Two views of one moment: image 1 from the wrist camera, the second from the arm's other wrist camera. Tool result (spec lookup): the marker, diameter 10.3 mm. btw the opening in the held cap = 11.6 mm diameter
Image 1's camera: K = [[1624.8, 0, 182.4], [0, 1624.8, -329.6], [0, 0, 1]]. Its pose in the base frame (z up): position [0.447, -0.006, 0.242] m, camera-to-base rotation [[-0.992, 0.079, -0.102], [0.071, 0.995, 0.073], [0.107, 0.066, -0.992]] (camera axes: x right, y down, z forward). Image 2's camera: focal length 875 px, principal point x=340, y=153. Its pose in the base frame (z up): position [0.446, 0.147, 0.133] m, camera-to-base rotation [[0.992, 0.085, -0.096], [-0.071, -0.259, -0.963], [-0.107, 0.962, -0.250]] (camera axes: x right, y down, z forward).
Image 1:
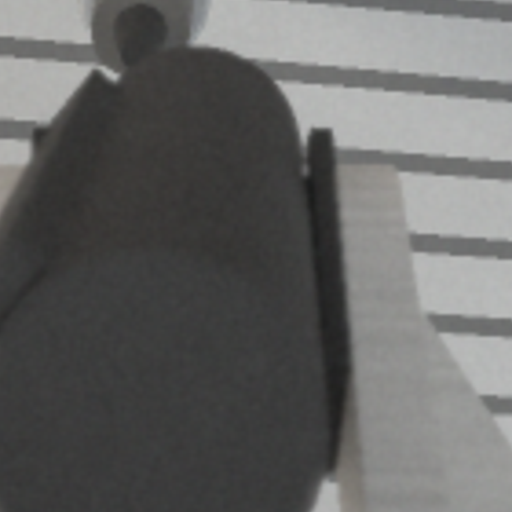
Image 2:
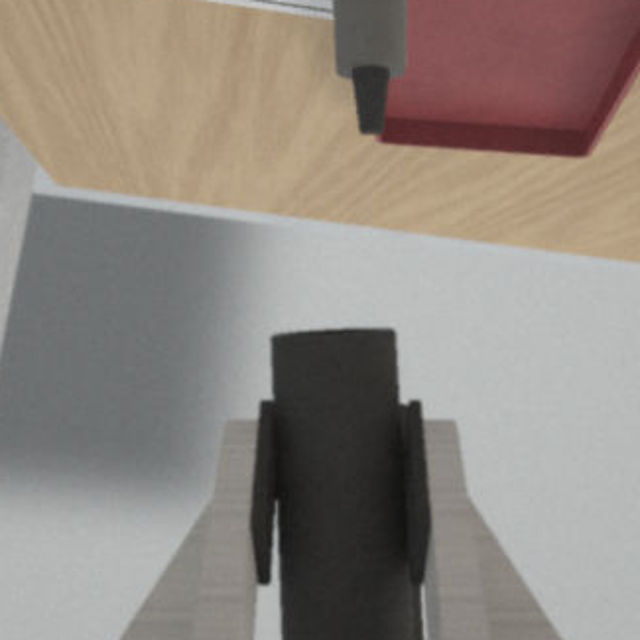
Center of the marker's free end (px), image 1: x=138, y=54
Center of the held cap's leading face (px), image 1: x=195, y=151
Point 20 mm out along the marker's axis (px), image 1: x=130, y=123
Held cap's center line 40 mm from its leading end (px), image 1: x=161, y=361
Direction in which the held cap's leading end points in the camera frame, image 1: [0.05, 0.04, 1.00]
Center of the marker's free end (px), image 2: x=371, y=132
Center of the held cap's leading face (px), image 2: x=333, y=331
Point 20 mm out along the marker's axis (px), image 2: x=372, y=288
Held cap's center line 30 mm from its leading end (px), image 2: x=345, y=591
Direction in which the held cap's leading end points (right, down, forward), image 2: [-0.05, -0.99, 0.15]
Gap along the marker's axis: 25.3 mm
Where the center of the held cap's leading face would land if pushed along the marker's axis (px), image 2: x=333, y=131
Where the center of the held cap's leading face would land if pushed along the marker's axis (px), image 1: x=193, y=59

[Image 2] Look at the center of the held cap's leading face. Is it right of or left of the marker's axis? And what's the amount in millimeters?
Left, 4.9 mm

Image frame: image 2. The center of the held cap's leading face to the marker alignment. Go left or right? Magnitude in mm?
Right, 4.9 mm

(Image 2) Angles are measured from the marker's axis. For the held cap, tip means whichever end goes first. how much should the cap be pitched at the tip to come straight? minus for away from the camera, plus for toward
-4°

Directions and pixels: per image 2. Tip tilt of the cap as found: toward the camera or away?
As found, the tip is tilted 4° toward the camera.

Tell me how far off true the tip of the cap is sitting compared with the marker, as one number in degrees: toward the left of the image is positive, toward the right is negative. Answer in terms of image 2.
3°

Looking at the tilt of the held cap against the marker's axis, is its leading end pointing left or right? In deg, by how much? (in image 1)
Right, 3 deg

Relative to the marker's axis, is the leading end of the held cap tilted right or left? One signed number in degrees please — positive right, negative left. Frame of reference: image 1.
+3
